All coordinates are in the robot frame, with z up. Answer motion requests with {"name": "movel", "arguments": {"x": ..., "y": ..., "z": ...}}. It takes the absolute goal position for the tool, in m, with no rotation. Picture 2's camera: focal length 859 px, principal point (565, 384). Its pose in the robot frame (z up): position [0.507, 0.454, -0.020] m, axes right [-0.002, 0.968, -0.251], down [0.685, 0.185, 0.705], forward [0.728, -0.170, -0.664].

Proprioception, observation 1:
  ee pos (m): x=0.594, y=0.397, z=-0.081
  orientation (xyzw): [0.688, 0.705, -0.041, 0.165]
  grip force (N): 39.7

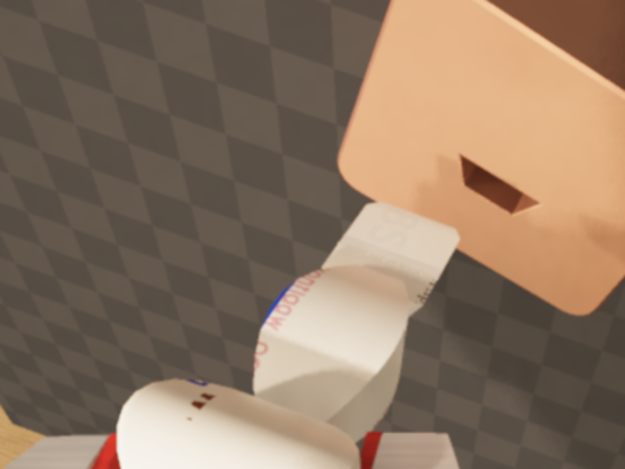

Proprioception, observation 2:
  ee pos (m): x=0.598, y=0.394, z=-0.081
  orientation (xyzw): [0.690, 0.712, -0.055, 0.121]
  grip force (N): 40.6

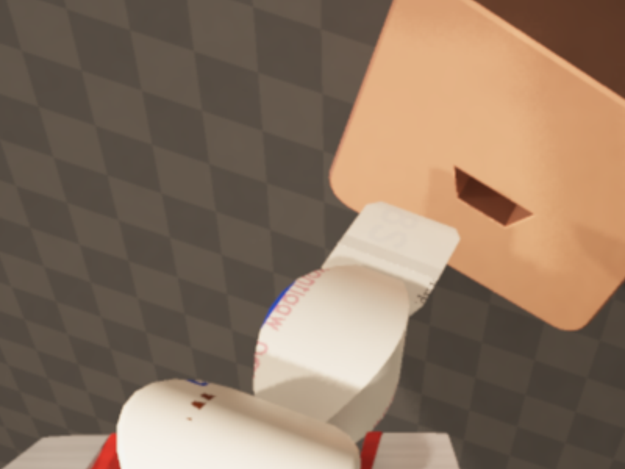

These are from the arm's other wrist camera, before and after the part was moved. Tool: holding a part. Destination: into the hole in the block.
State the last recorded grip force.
40.6 N
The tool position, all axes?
x=0.598, y=0.394, z=-0.081
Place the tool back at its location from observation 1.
{"name": "movel", "arguments": {"x": 0.594, "y": 0.397, "z": -0.081}}
